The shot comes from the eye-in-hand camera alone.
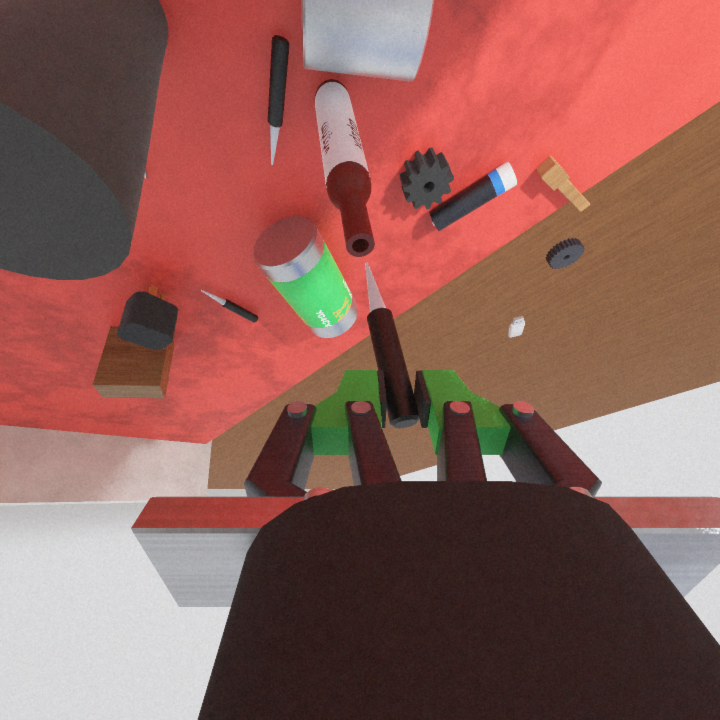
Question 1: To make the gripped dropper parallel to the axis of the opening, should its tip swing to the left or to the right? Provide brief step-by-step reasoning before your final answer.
Tip at (366, 263)
50 mm back along its center line: (394, 377)
If it were straight, that would be at (389, 377)
The difference has a component of 4.7 px to the right
At about 3.22 px/mm, that's 4.7 / 3.22 = 1.5 mm
Its tail end leans asin(1.5 / 50) = 2° that way, so its tip points to the left
=> Right

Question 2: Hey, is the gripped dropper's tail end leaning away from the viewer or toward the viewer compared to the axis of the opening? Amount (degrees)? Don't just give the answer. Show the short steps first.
Tip at (366, 263)
50 mm back along its center line: (394, 377)
If it were straight, that would be at (389, 377)
The difference has a component of 0.4 px away from the viewer
At about 1.38 px/mm, that's 0.4 / 1.38 = 0.3 mm
Its tail end leans asin(0.3 / 50) = 0° that way
=> 0°

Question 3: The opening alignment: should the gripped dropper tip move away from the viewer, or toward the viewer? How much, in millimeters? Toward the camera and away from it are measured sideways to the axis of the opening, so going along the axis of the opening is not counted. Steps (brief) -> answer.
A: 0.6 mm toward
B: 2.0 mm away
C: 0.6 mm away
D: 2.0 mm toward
Tip at (366, 263), opening at (360, 245)
Gap along the axis ≈ 12.8 mm
Pushed straight in, it lands at (362, 241)
Its miss has a component of 3.9 px toward the viewer
Scale that way ≈ 1.95 px/mm
Offset = 3.9 / 1.95 = 2.0 mm
=> B
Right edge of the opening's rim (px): (368, 243)
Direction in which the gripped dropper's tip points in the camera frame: [-0.16, -0.86, 0.49]
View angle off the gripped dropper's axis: 45°
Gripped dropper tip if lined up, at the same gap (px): (364, 267)
